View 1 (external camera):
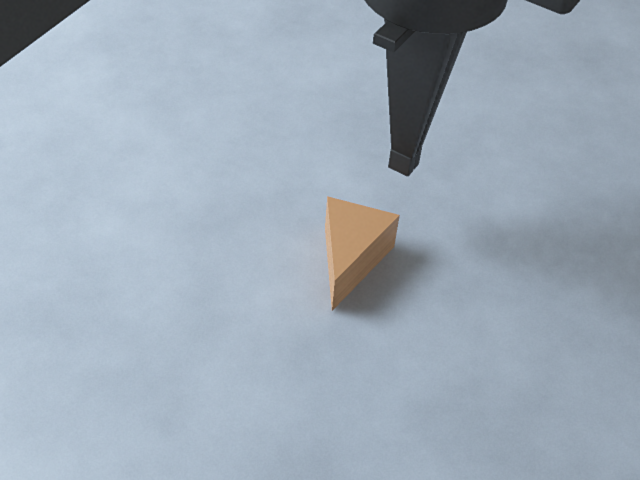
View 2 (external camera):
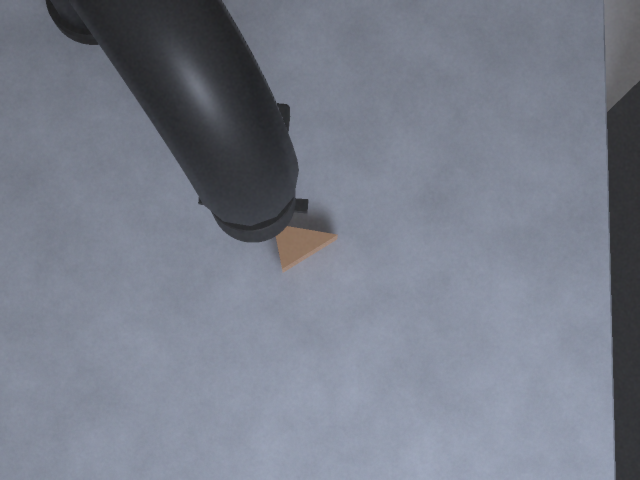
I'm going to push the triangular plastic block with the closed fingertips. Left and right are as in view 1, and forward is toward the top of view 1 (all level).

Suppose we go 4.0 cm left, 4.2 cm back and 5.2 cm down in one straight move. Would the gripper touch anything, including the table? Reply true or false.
true
